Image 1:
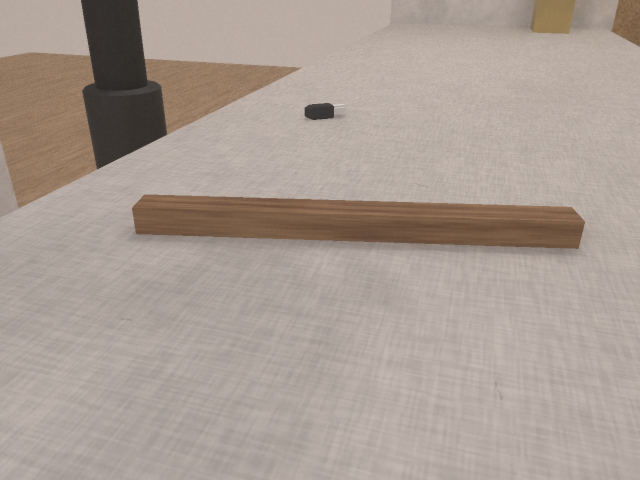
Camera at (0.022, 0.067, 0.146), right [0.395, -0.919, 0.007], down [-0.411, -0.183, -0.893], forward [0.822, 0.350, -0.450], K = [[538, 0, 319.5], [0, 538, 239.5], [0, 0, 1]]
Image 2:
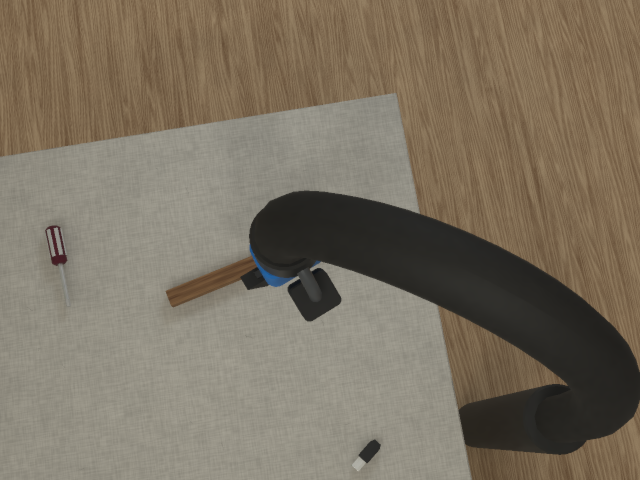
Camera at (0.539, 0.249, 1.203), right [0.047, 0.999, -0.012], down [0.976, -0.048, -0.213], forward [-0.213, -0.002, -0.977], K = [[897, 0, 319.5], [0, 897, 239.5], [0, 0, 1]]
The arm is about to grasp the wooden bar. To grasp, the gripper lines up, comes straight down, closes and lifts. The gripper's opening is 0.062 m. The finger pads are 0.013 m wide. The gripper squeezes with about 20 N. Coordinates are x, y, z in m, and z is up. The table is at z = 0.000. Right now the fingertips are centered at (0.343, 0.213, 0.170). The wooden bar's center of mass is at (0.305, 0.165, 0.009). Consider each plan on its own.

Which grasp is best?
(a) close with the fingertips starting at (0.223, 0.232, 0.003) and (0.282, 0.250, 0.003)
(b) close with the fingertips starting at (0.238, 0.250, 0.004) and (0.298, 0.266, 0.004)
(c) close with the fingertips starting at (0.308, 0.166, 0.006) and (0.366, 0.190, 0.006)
(b)
